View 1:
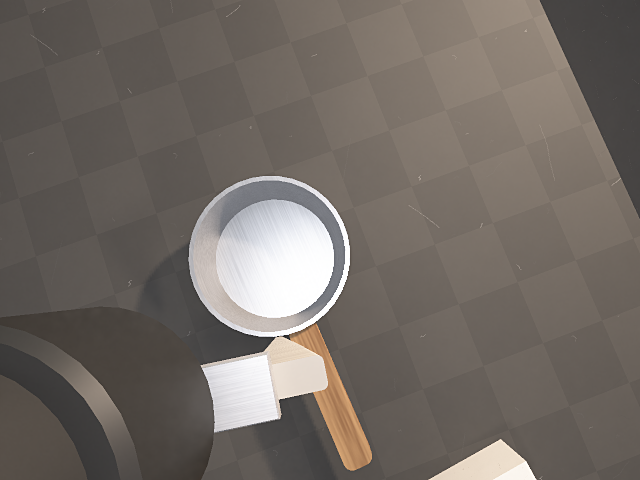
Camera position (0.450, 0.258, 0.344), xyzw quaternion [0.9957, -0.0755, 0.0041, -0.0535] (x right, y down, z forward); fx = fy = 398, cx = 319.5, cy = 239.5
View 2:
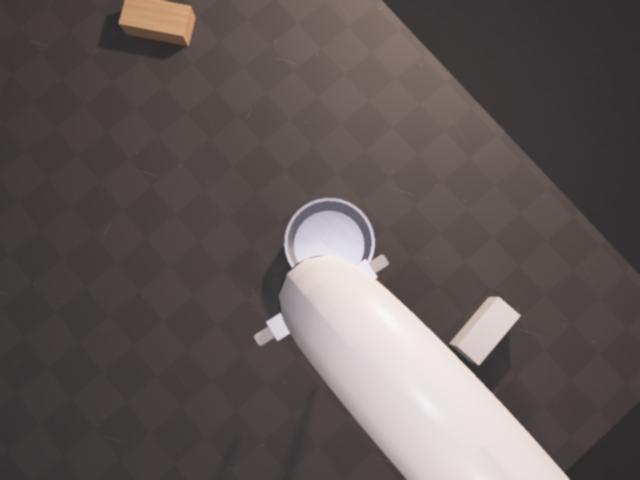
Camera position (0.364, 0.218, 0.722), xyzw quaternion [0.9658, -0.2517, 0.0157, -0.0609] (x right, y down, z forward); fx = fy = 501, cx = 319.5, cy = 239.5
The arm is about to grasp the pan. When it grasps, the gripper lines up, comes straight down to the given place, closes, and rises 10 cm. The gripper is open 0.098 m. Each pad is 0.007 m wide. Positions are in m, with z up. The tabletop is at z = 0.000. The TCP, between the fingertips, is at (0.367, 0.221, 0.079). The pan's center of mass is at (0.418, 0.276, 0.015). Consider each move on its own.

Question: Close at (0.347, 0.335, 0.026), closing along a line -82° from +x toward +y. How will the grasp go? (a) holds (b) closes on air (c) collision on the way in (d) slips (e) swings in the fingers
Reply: c

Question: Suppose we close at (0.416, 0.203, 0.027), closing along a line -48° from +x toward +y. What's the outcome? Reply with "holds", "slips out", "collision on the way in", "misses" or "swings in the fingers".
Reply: collision on the way in
